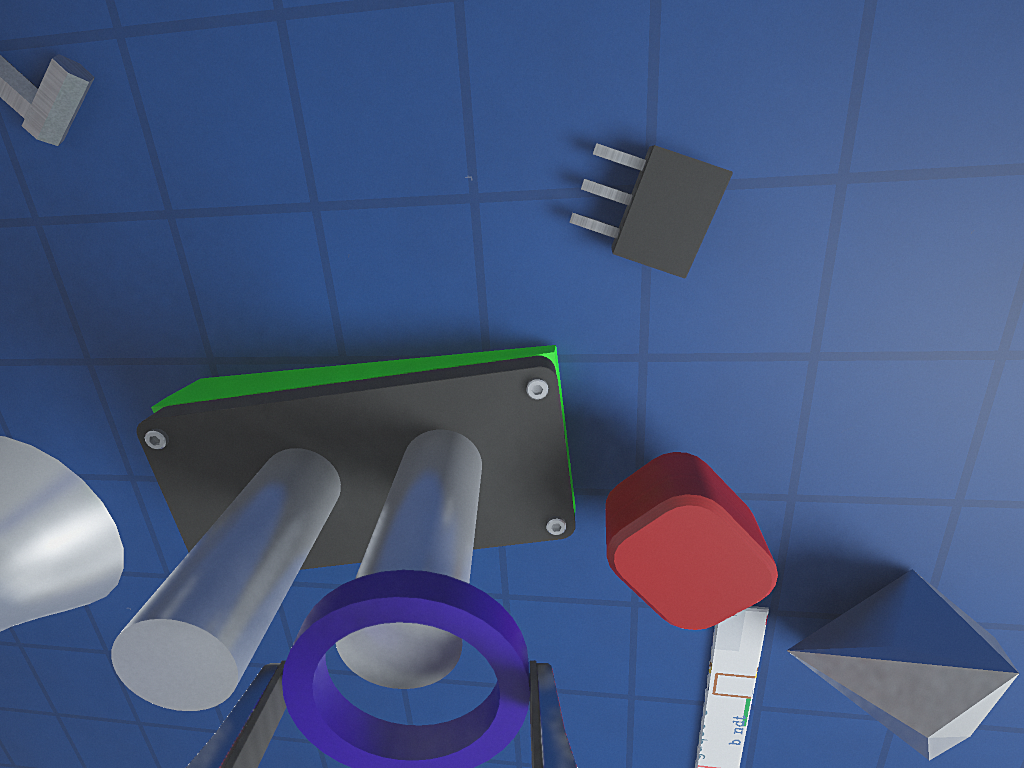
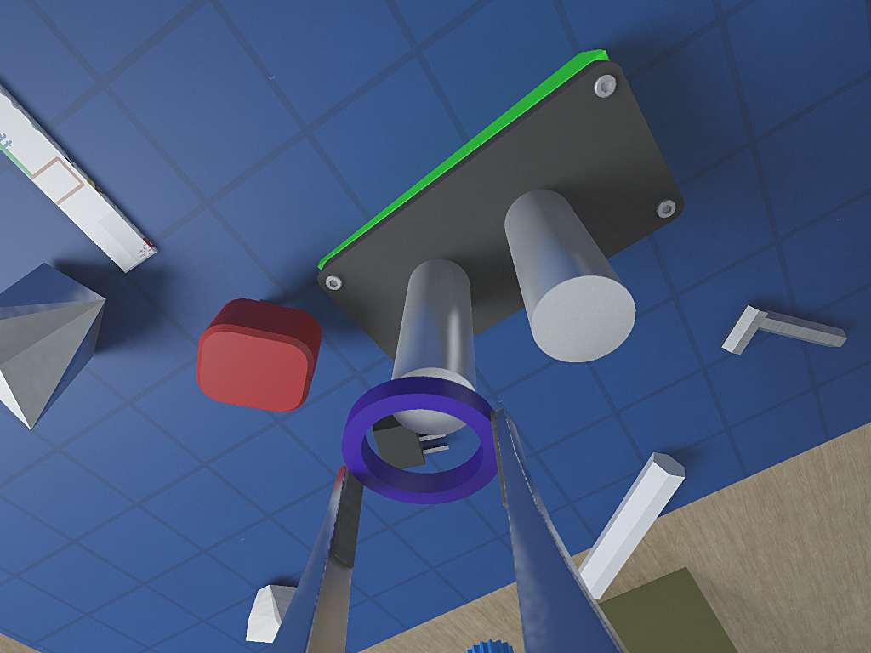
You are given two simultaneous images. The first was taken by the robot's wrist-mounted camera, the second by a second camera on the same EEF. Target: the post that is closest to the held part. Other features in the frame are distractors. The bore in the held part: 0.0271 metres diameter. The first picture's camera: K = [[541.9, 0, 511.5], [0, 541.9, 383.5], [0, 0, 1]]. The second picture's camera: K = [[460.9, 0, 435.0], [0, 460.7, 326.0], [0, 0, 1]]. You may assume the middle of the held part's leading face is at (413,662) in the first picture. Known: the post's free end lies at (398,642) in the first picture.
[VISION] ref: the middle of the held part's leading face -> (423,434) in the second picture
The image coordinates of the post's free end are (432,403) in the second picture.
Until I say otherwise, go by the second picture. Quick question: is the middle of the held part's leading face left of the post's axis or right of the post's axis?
Left
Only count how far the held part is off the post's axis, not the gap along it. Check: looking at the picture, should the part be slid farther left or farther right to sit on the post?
Farther right
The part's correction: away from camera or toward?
Toward the camera.
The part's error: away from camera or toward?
Away from the camera.
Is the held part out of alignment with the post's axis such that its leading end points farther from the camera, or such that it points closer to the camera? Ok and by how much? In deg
1° closer
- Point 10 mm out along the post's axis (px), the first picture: (385,696)
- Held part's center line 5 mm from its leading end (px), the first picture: (407,691)
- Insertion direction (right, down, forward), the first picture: [0.00, -0.36, 0.93]
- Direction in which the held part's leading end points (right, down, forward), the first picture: [0.00, -0.35, 0.94]
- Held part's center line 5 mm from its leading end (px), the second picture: (422,451)
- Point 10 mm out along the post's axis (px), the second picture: (431,434)
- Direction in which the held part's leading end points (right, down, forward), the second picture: [0.03, -0.55, 0.83]
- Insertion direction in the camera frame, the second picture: [0.03, -0.54, 0.84]
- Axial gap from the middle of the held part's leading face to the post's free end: 6.3 mm
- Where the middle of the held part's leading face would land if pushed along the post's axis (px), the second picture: (424,415)
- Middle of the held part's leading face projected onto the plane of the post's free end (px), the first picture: (419,630)
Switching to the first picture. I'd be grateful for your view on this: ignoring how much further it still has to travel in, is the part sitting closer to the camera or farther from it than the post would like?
closer
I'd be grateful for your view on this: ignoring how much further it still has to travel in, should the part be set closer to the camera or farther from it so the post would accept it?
farther
